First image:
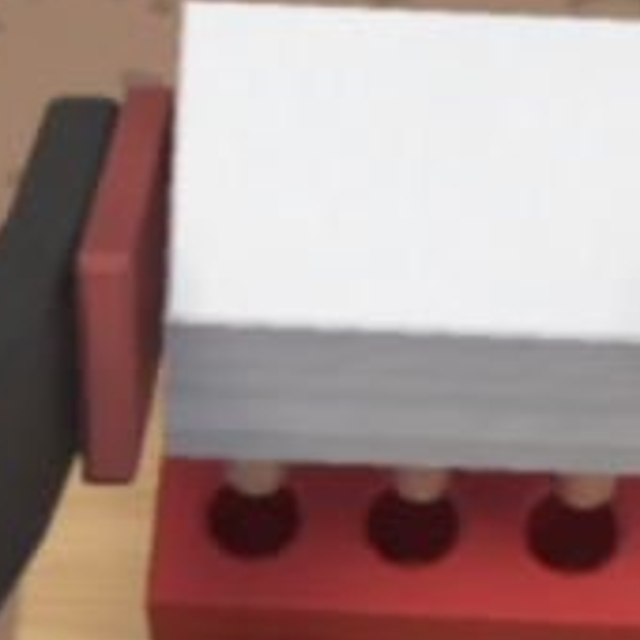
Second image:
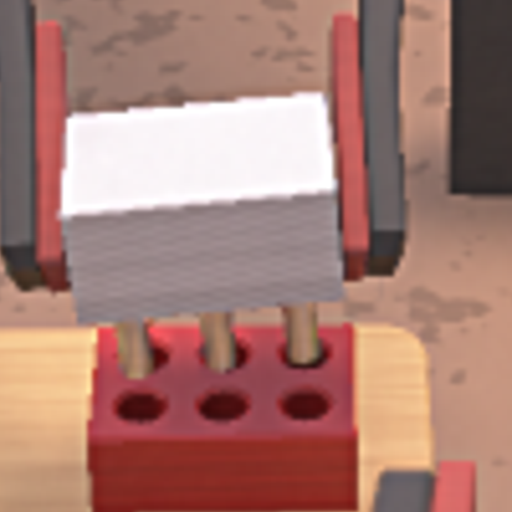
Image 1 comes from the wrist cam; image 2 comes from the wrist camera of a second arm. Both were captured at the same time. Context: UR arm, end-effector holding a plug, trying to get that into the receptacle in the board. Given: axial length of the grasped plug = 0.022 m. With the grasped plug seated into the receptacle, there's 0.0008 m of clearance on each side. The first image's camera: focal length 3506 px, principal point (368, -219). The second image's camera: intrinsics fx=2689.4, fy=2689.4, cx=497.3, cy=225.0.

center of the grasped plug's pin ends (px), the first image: (420, 399)
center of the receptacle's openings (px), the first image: (416, 447)
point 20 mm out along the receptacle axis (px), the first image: (414, 235)
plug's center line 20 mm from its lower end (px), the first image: (449, 184)
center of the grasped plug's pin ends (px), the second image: (220, 336)
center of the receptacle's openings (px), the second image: (224, 378)
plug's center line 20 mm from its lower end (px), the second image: (198, 166)
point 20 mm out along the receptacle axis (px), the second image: (217, 212)
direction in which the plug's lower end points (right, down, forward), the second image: [0.04, 0.82, 0.57]
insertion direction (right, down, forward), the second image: [-0.03, 0.82, 0.58]
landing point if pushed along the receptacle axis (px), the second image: (221, 377)
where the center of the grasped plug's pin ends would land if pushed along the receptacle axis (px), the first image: (420, 450)
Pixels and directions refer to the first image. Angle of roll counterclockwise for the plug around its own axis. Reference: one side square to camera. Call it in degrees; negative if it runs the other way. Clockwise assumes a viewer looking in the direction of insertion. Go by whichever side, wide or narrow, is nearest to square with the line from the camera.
7
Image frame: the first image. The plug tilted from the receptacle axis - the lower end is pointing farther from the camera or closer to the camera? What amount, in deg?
farther, 1°
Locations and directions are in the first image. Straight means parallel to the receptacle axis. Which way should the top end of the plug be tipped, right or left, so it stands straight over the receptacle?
It should be tipped left.
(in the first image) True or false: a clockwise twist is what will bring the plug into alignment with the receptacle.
True
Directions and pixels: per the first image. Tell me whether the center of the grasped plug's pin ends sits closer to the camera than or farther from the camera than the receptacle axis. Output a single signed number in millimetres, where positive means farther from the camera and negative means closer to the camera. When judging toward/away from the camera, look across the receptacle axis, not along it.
0
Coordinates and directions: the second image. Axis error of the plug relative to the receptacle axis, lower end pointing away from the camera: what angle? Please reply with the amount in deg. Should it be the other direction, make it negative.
-1
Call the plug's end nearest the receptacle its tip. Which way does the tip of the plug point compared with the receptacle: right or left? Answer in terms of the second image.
Right
